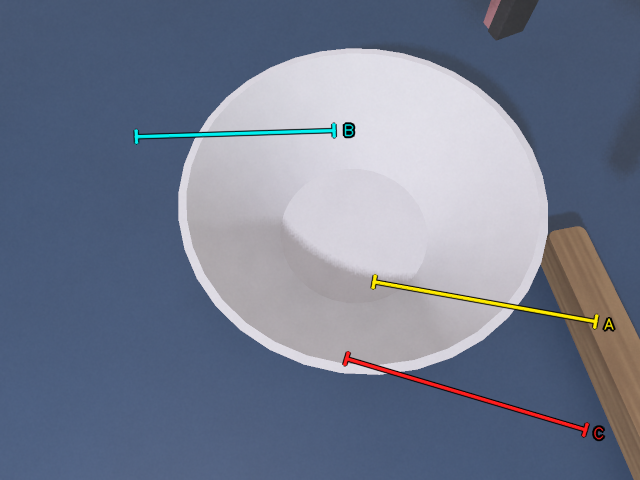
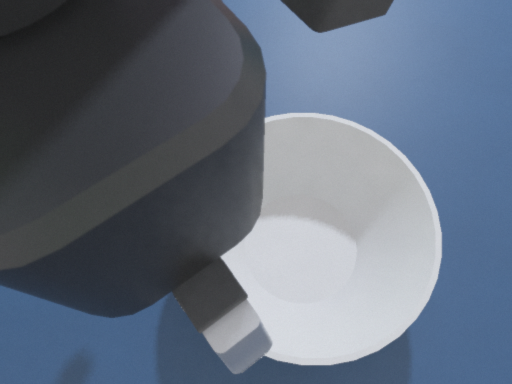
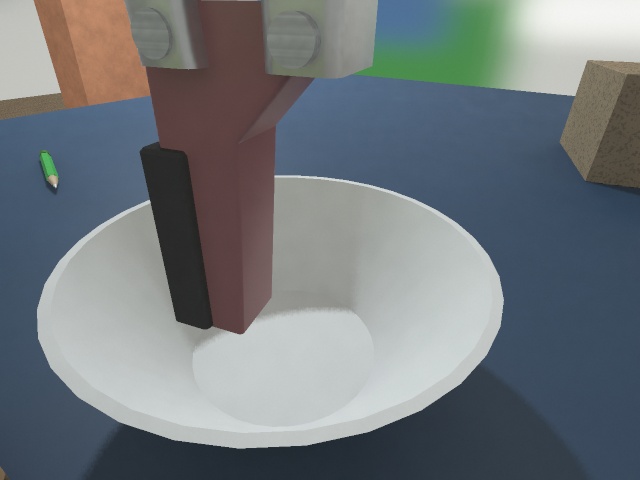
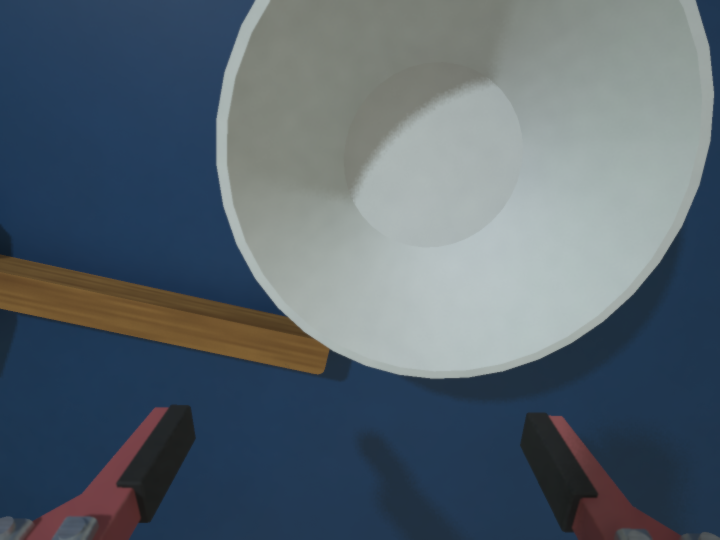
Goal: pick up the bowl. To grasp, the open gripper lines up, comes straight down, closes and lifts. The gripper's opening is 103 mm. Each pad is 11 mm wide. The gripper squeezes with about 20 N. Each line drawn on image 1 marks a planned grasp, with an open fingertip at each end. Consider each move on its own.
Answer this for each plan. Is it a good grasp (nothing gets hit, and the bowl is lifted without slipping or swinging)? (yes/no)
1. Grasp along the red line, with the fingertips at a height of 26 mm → no
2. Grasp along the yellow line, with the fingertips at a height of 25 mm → no
